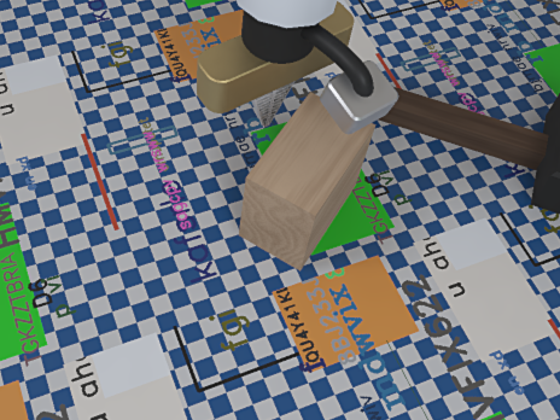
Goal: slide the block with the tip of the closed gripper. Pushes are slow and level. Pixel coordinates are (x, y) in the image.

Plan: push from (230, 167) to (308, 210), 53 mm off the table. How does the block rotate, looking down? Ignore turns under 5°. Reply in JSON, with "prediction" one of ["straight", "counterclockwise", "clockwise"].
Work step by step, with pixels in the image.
In the image, it goes mostly right.
The center of mass is at (305, 181). Projected to the push's height, it's at (307, 173).
The push's line passes below the center of mass.
Pushing right, below the center of mass, turns it counterclockwise.
Answer: {"prediction": "counterclockwise"}
